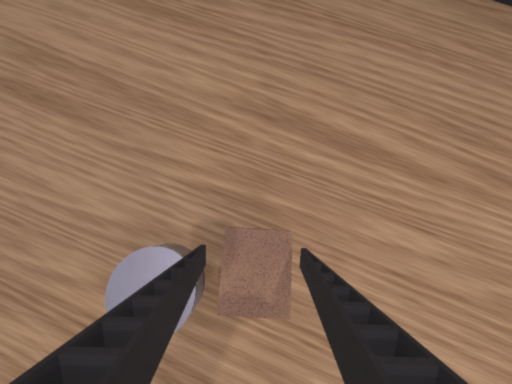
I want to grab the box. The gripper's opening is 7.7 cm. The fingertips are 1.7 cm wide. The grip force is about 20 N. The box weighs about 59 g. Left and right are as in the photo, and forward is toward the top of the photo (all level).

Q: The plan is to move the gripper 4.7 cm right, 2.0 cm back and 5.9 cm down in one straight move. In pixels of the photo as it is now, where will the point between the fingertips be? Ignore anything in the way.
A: (295, 266)

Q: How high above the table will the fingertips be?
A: 0.8 cm

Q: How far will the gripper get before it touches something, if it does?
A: About 1.8 cm
